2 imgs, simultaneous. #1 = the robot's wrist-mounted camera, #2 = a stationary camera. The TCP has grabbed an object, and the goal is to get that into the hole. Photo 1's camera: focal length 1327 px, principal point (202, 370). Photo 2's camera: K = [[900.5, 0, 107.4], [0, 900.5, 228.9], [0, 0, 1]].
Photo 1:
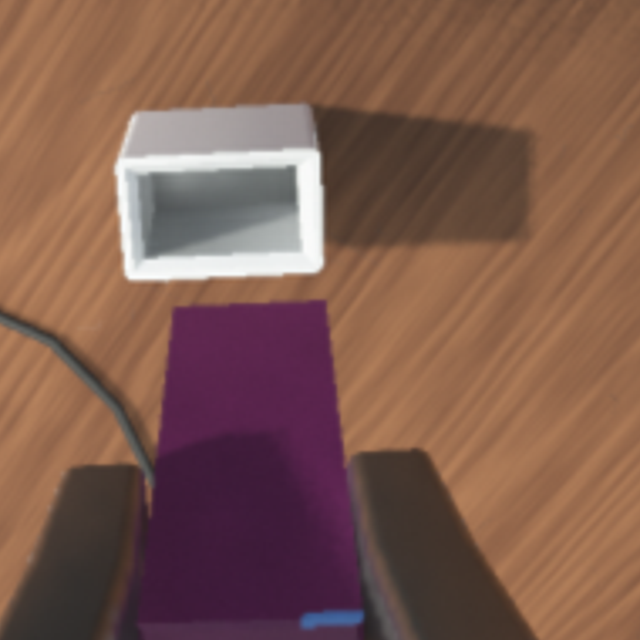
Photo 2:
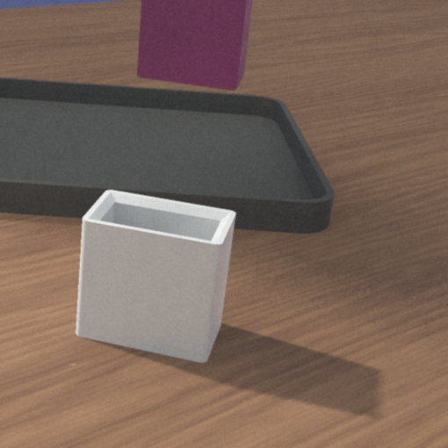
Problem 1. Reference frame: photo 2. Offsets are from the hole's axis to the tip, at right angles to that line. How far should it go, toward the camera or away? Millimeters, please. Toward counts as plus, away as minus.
-6.5 mm
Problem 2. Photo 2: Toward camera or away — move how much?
6.5 mm away from the camera.
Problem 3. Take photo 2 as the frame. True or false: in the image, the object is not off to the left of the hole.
True
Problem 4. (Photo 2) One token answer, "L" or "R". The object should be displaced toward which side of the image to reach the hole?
L
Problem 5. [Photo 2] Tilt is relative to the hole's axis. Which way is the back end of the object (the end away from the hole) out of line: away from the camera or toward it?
Toward it
